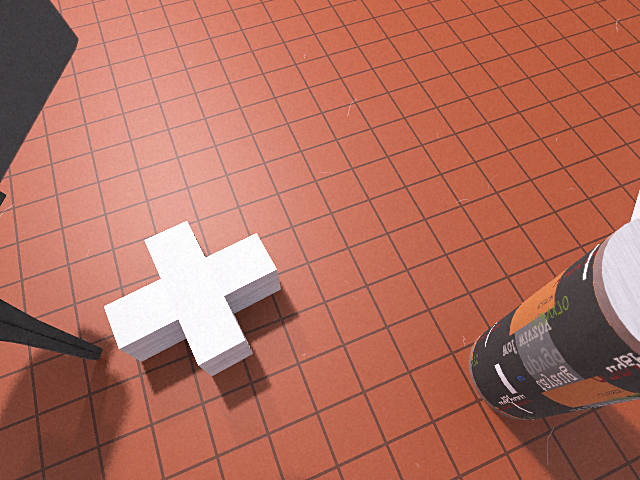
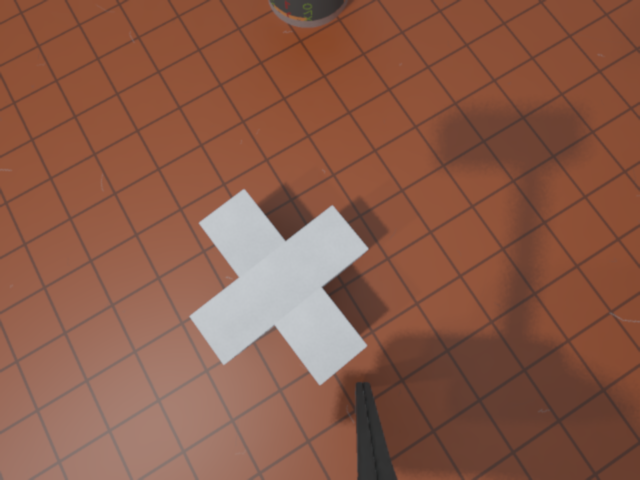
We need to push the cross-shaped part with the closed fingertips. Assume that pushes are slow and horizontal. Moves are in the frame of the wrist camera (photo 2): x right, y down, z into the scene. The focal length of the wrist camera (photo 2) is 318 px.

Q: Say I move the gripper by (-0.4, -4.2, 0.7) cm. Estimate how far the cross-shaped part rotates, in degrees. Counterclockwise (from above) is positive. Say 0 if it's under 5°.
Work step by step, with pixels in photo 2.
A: The push goes from (362, 386) to (353, 302).
In photo 2, it goes mostly up.
The center of mass is at (284, 283).
The push's line passes right of the center of mass.
Pushing up, right of the center of mass, turns it counterclockwise.
Answer: 19
